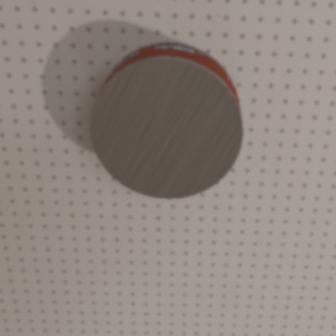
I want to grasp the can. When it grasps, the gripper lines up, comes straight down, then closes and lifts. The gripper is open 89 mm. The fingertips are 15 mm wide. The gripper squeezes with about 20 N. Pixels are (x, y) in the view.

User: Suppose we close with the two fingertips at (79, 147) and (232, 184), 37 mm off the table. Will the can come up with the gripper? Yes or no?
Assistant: No
